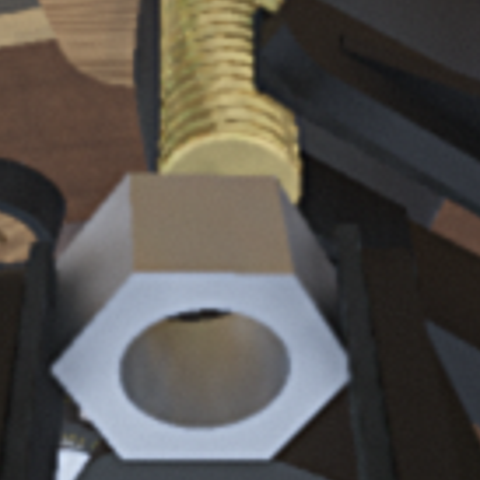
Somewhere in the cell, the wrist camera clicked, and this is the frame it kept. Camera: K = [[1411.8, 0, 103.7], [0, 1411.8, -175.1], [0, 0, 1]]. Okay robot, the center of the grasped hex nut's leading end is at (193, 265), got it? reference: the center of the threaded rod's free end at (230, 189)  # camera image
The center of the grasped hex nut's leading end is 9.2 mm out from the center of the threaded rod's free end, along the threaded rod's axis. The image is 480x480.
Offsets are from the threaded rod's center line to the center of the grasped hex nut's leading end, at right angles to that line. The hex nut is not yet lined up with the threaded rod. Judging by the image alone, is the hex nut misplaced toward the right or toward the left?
Toward the left
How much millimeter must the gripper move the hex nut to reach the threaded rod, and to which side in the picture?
4.2 mm to the right
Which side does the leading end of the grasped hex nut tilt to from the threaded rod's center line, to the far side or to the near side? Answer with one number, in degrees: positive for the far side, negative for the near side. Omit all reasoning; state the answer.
0
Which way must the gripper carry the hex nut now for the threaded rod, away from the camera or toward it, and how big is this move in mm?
Toward the camera, 1.8 mm.
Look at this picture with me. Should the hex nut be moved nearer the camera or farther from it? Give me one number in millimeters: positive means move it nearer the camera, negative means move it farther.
+1.8 mm
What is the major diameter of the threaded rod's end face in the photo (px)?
132
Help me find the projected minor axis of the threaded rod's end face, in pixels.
98
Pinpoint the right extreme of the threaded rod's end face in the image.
(296, 188)
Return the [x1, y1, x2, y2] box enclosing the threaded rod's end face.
[164, 139, 296, 238]
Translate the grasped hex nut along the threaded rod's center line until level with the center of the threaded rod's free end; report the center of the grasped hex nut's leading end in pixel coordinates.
(192, 202)
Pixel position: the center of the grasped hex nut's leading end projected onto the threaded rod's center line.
(233, 252)
